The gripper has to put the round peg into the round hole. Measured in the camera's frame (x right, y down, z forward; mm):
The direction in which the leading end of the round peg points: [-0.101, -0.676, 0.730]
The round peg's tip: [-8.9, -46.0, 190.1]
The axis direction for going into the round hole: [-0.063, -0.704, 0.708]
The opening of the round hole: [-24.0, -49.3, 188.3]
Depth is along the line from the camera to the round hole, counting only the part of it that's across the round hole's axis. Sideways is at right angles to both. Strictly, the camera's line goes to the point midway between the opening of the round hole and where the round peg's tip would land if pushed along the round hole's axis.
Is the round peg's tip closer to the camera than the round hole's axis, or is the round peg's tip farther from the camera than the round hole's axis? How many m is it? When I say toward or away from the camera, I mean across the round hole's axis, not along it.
Farther, 0.0027 m

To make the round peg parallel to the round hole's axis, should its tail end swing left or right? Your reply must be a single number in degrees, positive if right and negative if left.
-2.1

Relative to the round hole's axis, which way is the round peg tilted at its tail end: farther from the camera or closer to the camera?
Closer

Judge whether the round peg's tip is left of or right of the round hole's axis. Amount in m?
Right, 0.0152 m
